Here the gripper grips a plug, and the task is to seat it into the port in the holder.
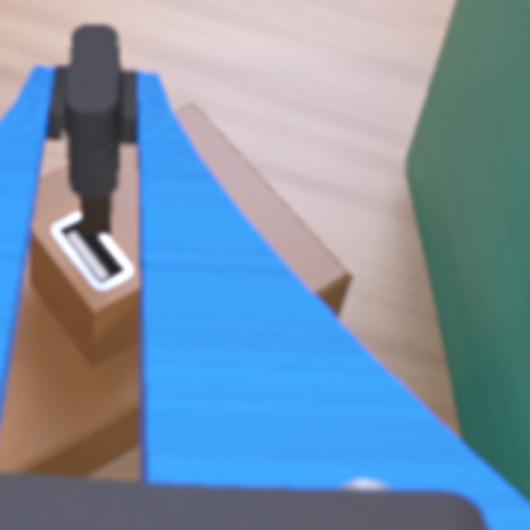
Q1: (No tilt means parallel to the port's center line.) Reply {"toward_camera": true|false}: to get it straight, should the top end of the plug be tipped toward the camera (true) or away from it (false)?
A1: {"toward_camera": true}

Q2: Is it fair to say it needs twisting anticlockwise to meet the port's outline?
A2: Yes

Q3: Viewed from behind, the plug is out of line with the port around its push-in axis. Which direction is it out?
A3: Clockwise

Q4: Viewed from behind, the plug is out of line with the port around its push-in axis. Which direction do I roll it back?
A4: Counterclockwise

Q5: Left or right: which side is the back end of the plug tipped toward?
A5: Left

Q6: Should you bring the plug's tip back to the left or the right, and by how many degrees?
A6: The left, 3°

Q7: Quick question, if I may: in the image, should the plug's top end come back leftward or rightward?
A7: It should come back 3° rightward.
